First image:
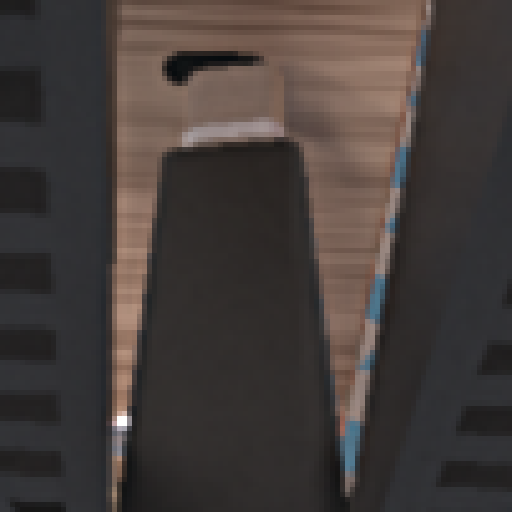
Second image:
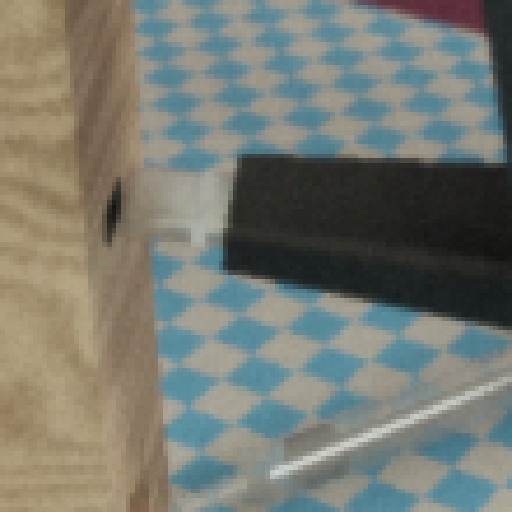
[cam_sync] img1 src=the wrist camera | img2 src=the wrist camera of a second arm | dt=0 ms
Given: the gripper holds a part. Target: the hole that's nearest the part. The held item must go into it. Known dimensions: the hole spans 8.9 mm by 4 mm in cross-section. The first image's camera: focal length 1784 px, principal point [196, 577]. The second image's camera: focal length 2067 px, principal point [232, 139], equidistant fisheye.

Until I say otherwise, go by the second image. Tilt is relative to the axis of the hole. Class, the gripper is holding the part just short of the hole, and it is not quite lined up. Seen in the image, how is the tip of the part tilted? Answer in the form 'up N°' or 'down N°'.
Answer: up 6°
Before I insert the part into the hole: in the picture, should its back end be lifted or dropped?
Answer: Lifted
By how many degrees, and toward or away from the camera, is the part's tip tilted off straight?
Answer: 3 degrees, toward the camera.
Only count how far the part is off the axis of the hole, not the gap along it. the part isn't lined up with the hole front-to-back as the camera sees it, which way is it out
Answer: back, away from the camera
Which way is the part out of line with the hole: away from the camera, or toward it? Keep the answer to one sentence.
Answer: It is out of line away from the camera.
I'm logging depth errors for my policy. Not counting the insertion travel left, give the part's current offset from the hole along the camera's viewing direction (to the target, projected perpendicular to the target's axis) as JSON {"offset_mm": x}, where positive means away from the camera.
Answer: {"offset_mm": 1.1}
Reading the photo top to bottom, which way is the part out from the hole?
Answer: Toward the top
